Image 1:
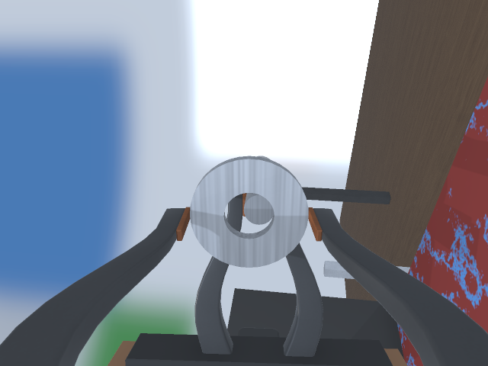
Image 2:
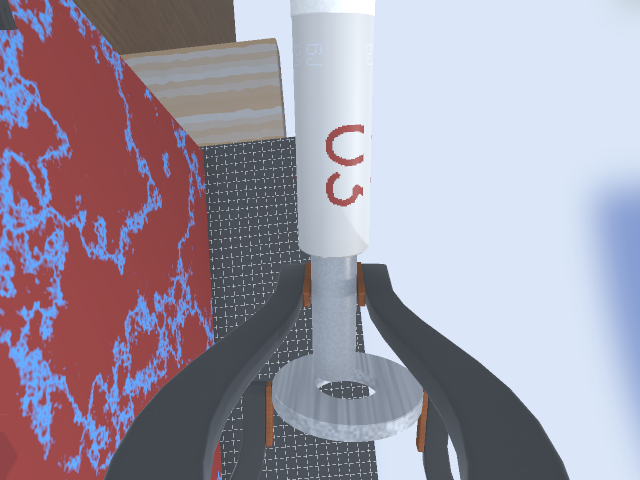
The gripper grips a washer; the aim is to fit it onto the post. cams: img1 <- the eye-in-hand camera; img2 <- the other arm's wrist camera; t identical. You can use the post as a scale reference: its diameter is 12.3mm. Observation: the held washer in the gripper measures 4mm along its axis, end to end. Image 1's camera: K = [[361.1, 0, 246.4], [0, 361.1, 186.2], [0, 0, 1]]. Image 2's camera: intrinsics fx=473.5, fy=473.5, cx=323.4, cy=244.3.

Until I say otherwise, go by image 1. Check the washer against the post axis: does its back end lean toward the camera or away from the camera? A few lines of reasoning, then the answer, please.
If it were straight, the washer would be seen about 16° from end-on
It's seen about 24° from end-on
Its back end leans 24 - 16 = 8° away from the camera, so its leading end points toward the camera
=> Away
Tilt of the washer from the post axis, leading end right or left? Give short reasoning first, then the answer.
Leading end at (249, 211)
10 mm back along its center line: (249, 222)
If it were straight, that would be at (248, 219)
The difference has a component of 1.3 px right
At about 2.79 px/mm, that's 1.3 / 2.79 = 0.5 mm
Its back end leans asin(0.5 / 10) = 3° that way, so its leading end points left
=> Left
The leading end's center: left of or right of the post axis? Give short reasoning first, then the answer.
Leading end at (249, 211), post at (259, 210)
Gap along the axis ≈ 5.3 mm
Pushed straight on, it lands at (249, 207)
Its miss has a component of 9.7 px left
Scale that way ≈ 2.5 px/mm
Offset = 9.7 / 2.5 = 3.9 mm
=> Left
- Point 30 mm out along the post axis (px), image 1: (258, 235)
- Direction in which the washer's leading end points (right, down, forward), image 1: [0.01, -0.34, 0.94]
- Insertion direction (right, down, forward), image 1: [0.04, -0.20, 0.98]
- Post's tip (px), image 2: (334, 368)
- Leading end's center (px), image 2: (347, 382)
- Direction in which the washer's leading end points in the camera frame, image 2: [0.03, -0.98, -0.21]
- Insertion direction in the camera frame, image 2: [-0.01, -0.94, -0.34]
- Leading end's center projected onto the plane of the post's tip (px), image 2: (347, 367)
